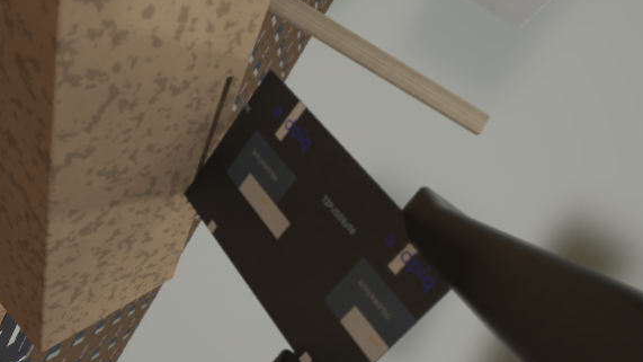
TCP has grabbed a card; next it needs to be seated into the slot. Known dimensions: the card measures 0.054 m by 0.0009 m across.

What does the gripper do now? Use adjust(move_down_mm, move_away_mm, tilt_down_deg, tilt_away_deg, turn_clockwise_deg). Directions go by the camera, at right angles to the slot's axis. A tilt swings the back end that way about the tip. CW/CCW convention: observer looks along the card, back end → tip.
adjust(6.8, -0.8, -6, 9, -20)
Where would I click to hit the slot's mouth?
[207, 146]
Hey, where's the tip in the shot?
[225, 134]
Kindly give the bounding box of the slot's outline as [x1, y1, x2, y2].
[185, 75, 233, 203]
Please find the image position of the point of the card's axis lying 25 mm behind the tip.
[266, 186]
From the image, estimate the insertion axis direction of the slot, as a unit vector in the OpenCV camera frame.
[-0.72, -0.66, 0.21]
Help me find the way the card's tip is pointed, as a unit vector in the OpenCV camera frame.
[-0.61, -0.70, 0.37]
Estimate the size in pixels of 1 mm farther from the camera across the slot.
1.5
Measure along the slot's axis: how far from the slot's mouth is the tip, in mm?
1.2 mm
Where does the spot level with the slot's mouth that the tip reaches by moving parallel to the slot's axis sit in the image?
[222, 132]
